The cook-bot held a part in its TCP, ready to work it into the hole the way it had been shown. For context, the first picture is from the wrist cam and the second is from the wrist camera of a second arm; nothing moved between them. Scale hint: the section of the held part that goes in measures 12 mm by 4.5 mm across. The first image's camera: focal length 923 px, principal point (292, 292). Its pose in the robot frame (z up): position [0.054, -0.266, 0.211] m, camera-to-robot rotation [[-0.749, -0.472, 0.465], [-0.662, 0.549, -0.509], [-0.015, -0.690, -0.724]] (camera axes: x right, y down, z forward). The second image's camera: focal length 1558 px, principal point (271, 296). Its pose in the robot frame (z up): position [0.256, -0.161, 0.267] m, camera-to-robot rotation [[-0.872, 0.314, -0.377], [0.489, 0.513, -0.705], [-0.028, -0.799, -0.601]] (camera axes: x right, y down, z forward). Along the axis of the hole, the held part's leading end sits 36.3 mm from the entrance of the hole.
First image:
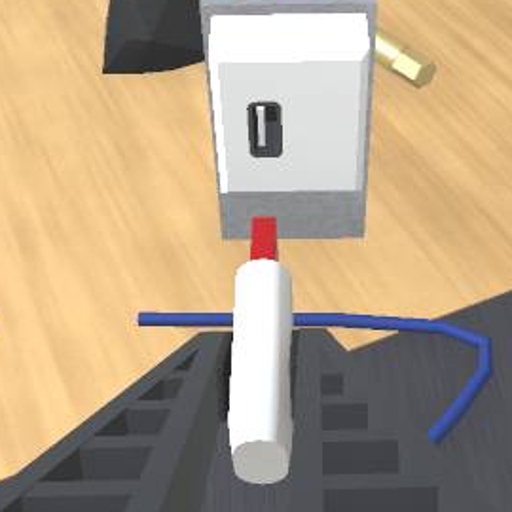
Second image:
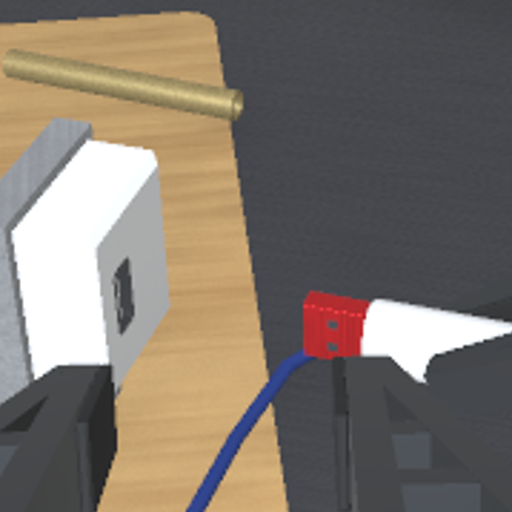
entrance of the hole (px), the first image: (265, 130)
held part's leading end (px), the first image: (265, 239)
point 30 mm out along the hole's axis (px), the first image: (262, 222)
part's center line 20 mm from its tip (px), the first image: (263, 318)
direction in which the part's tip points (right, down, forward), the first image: [0.00, -0.72, 0.69]
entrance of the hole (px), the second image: (124, 296)
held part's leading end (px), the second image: (306, 322)
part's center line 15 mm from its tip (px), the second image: (385, 337)
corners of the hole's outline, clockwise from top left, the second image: (126, 261), (132, 314), (121, 330), (115, 277)
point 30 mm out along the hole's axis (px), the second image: (272, 324)
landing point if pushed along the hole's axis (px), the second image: (125, 288)
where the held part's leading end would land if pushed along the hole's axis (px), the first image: (268, 125)
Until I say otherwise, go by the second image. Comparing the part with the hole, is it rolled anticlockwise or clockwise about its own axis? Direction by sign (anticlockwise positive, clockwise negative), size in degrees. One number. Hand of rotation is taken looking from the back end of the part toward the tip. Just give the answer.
1.6
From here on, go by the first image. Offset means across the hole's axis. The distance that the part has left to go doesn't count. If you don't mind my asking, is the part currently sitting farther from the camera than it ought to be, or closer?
closer
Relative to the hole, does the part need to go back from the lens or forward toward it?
Back from the lens, 1.4 mm.
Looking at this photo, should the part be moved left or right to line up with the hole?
It should be moved left.
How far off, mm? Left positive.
-0.7 mm
